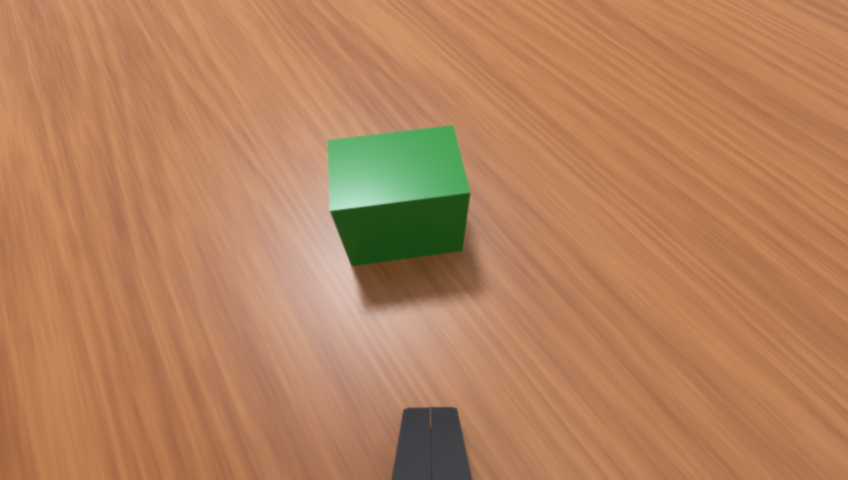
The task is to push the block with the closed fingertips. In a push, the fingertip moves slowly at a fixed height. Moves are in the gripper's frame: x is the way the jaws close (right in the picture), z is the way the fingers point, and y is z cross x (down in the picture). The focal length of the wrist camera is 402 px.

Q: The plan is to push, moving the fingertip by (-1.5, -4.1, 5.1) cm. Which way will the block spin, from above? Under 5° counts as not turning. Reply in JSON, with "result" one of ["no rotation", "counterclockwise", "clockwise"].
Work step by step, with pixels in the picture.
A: The push goes from (430, 414) to (381, 210).
In the picture, it goes mostly up.
The center of mass is at (399, 199). Projected to the push's height, it's at (401, 218).
The push's line passes left of the center of mass.
Pushing up, left of the center of mass, turns it clockwise.
Answer: {"result": "clockwise"}

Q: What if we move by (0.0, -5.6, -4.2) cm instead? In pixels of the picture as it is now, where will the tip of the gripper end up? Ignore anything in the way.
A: (428, 309)

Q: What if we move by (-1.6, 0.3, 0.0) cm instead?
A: (371, 424)

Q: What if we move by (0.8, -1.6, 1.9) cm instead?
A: (456, 322)

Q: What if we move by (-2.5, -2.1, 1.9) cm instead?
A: (340, 311)
